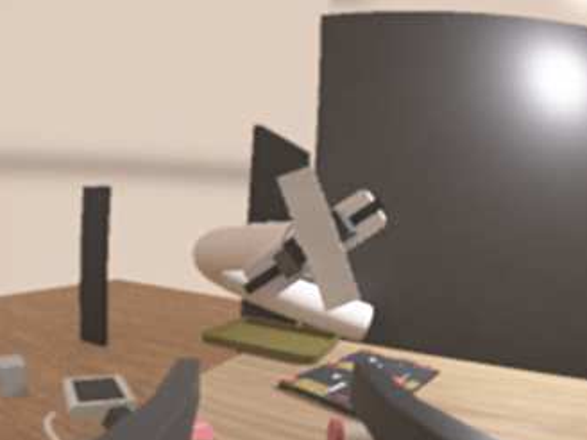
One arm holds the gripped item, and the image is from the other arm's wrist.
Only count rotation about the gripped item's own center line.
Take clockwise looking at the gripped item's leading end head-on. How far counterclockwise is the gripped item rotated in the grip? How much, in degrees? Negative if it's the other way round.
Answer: -13
